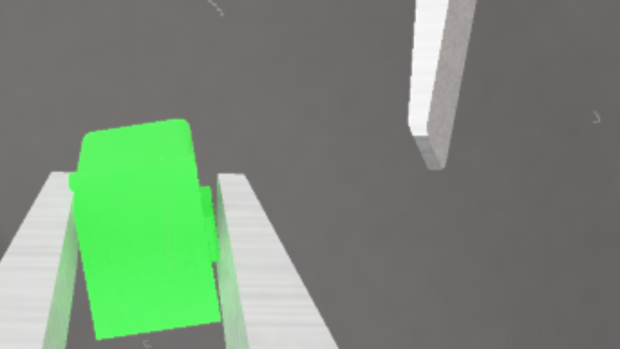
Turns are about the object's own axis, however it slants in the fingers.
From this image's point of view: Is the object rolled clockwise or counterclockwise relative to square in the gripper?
counterclockwise
